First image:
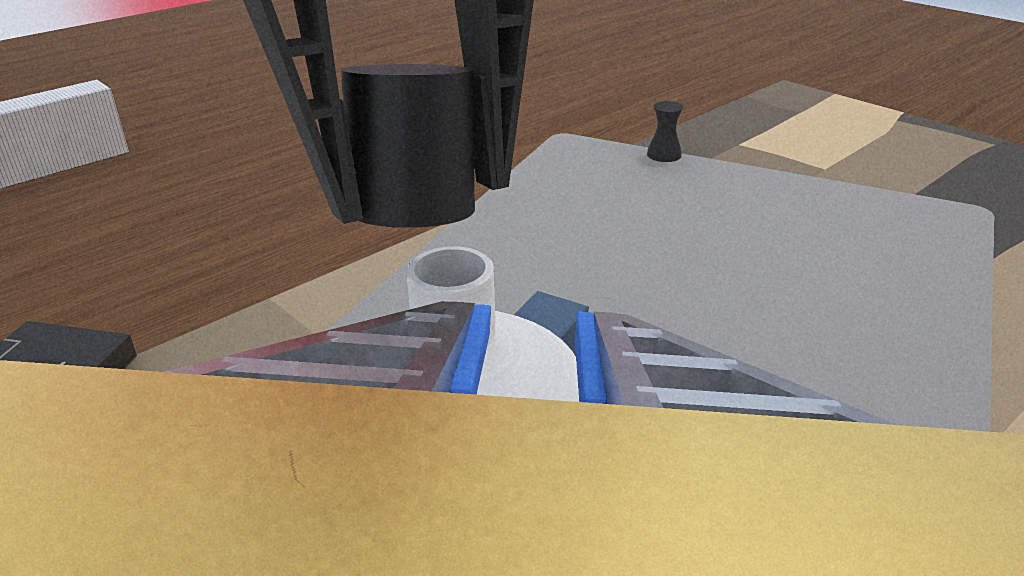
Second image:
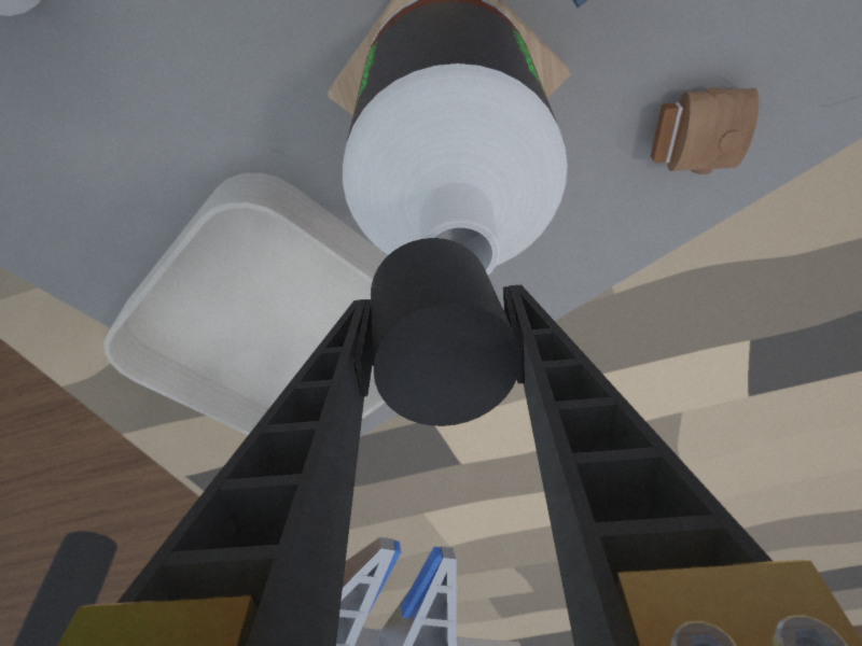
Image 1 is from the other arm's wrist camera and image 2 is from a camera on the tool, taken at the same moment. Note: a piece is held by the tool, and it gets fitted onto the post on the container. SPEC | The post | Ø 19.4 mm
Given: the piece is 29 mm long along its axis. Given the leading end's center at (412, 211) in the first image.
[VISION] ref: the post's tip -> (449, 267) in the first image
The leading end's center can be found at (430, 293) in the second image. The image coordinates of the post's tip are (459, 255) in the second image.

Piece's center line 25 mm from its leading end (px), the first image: (408, 90)
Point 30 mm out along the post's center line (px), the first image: (441, 141)
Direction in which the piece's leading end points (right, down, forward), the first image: [-0.01, 0.94, 0.33]
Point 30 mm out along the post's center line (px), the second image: (465, 343)
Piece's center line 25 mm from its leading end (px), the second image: (444, 355)
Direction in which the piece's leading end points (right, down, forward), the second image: [-0.11, -0.50, 0.86]
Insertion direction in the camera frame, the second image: [0.00, -0.68, 0.74]
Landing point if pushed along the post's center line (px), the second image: (430, 253)
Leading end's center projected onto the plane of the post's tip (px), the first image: (418, 272)
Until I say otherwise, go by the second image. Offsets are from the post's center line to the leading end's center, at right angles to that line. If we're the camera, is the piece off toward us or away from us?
toward us
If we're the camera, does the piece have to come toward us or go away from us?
away from us
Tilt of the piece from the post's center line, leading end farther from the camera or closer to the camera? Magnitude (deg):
Farther, 12°
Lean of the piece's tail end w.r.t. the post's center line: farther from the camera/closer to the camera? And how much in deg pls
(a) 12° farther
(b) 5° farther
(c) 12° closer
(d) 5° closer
c
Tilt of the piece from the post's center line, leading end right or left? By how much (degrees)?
Left, 7°
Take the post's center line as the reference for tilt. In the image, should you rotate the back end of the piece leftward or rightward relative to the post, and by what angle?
Leftward, 7°
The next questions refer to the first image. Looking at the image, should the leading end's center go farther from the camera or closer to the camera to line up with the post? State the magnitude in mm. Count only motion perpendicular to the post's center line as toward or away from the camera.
Farther, 1.0 mm
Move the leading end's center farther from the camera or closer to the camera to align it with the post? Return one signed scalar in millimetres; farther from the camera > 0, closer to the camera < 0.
1.0
